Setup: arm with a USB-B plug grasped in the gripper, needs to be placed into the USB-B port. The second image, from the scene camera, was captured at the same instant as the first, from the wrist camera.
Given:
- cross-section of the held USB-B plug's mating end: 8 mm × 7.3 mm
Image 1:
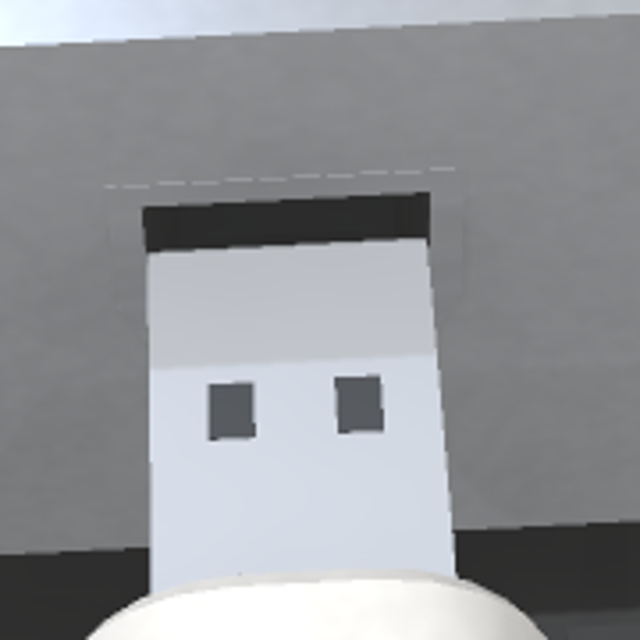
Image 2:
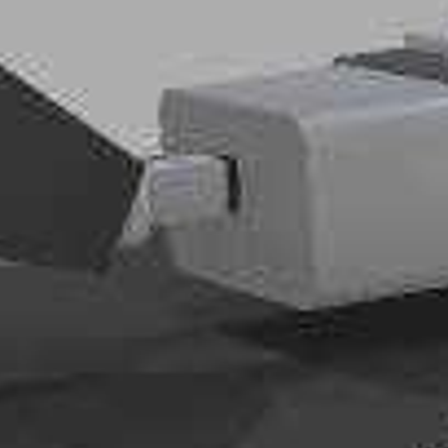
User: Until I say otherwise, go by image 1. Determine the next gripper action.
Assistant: It's lined up and straight, so slide it straight in.

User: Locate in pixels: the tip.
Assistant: (290, 315)

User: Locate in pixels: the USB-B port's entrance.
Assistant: (289, 278)

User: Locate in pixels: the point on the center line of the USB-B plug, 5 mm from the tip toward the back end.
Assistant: (298, 461)

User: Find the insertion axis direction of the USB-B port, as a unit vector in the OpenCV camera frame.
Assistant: [-0.04, -0.67, 0.74]

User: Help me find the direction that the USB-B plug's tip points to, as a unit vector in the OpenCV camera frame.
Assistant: [-0.04, -0.67, 0.74]

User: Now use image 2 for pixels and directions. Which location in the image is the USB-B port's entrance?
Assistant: (226, 183)

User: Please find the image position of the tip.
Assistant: (216, 184)

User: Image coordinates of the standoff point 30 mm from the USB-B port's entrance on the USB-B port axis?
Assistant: (15, 216)

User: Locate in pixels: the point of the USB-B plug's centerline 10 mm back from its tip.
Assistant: (147, 194)

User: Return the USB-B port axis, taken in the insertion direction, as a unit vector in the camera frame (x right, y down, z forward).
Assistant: [0.87, -0.10, 0.49]

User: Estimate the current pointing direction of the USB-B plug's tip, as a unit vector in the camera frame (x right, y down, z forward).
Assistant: [0.87, -0.10, 0.49]

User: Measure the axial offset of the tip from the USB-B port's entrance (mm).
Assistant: 1.5 mm

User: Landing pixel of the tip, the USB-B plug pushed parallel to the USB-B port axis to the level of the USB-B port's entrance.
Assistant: (226, 182)

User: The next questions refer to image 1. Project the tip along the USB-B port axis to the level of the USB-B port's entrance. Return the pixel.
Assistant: (288, 274)
